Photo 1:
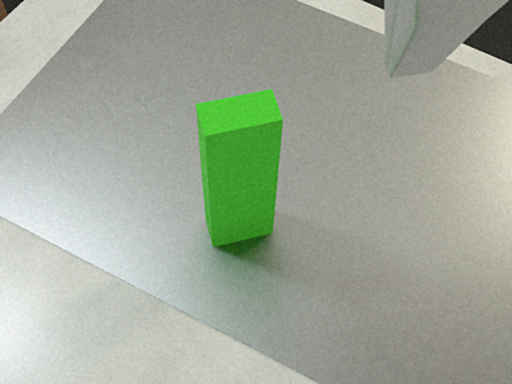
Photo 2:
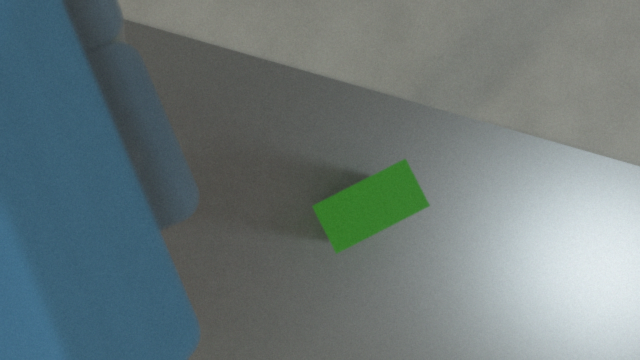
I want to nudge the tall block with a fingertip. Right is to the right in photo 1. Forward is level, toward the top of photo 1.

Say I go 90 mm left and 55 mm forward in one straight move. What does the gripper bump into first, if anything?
Nothing
